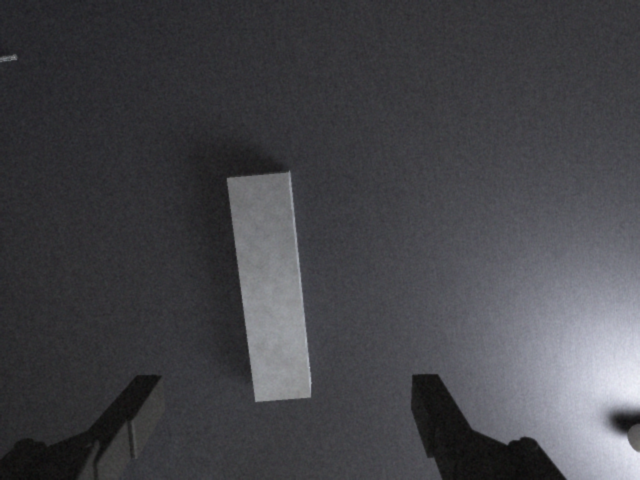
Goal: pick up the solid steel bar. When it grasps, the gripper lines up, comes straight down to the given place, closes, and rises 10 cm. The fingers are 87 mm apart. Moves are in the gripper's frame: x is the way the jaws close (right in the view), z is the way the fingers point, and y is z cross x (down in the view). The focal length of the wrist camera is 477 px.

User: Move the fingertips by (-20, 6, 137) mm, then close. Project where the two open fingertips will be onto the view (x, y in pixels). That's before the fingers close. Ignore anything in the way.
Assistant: (202, 288) and (339, 287)

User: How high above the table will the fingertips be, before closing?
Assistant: 8 mm

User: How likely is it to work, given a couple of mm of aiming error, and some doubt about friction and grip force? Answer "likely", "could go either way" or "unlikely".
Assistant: likely
